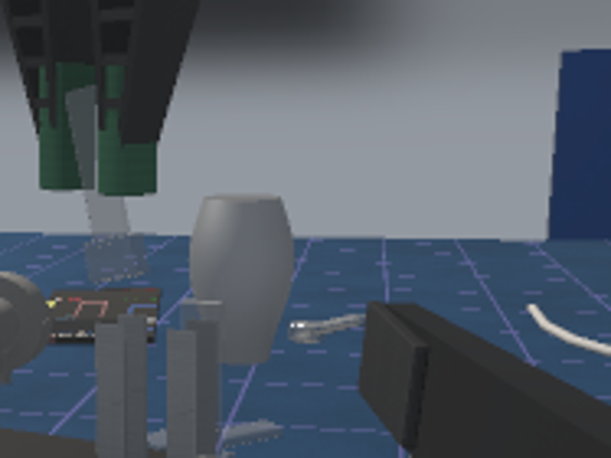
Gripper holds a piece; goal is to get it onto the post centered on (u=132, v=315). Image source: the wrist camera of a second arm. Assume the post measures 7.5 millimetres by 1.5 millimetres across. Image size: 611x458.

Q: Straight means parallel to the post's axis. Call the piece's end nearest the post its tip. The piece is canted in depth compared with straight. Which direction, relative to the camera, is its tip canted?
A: Toward the camera
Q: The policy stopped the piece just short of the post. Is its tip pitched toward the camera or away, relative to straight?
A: Its tip is pitched toward the camera.
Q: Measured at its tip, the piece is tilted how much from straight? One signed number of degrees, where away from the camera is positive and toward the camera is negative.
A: -5°
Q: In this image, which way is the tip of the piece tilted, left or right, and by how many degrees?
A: Right, 10 degrees
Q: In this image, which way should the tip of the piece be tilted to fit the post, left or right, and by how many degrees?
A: Left, 10 degrees
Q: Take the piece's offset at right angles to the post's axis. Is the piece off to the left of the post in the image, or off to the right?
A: It's off to the left.
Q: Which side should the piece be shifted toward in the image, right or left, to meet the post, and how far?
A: Right, 3 mm
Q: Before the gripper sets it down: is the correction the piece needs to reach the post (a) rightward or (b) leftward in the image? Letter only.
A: a
